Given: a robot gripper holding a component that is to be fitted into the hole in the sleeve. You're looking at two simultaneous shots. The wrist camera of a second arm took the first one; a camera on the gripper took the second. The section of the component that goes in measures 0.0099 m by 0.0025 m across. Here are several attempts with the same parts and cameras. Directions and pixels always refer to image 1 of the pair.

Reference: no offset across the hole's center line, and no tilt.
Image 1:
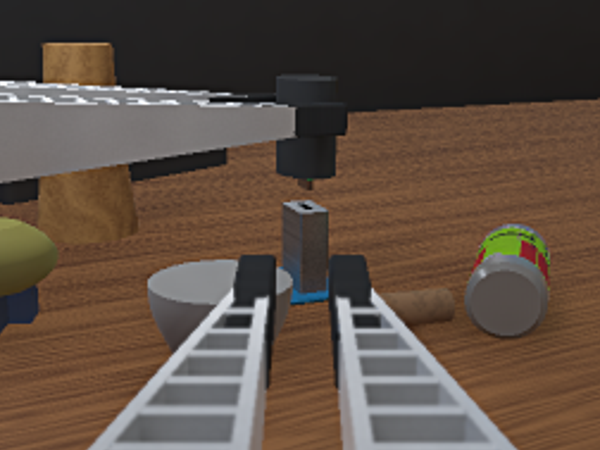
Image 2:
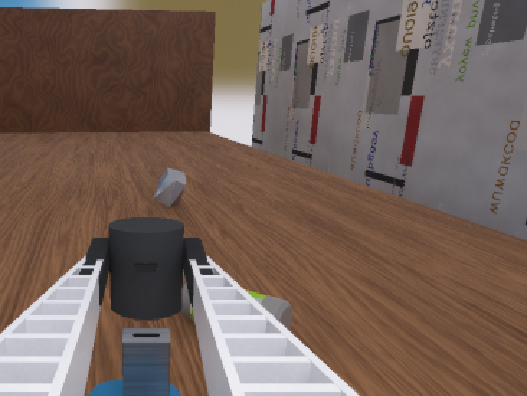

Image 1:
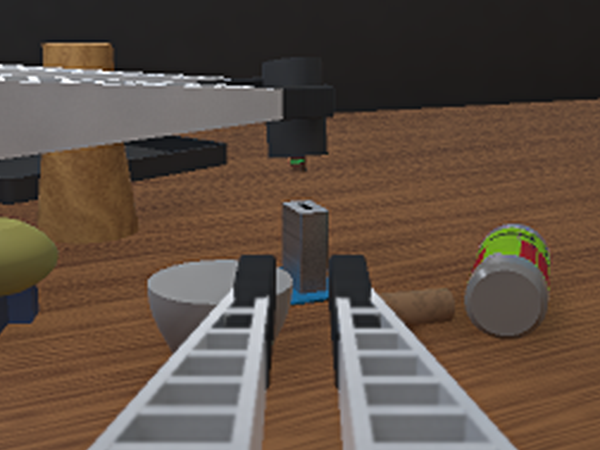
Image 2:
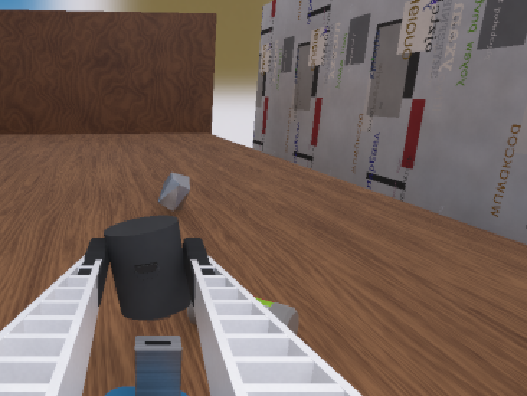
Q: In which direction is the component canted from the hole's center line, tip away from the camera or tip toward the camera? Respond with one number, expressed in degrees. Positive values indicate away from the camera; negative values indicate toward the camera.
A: -9.3
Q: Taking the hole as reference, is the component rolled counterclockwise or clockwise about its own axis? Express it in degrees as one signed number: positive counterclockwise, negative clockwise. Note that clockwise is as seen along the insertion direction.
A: 0.0
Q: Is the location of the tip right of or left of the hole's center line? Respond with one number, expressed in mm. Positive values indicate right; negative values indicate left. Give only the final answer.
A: -2.3
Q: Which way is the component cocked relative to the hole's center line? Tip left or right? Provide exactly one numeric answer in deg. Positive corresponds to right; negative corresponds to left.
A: +4.5
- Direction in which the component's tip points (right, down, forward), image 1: [0.07, 0.99, 0.10]

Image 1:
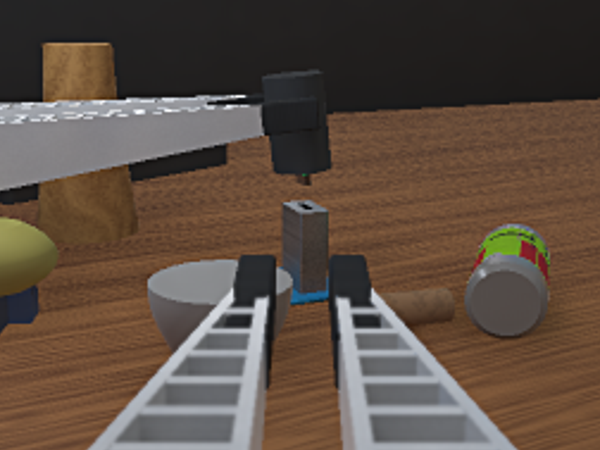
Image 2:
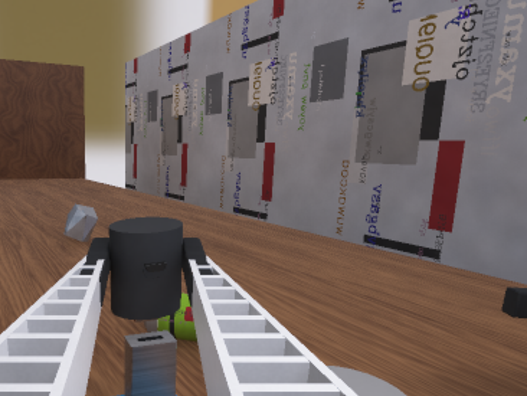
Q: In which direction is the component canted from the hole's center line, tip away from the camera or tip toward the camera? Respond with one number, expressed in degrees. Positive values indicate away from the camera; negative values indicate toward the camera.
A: -0.2
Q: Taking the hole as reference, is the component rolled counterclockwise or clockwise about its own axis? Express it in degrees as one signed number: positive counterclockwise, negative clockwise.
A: -0.5
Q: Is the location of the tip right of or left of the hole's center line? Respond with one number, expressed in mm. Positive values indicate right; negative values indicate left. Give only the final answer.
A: -0.6
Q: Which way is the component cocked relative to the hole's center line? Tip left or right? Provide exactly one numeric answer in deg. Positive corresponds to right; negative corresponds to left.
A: +6.7
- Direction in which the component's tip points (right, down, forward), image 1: [0.11, 0.96, 0.26]
